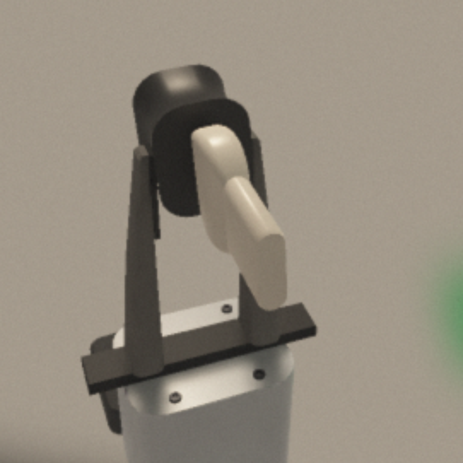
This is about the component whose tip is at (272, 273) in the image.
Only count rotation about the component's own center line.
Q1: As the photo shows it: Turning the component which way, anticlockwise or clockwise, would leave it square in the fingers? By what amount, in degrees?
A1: 4.4 degrees clockwise
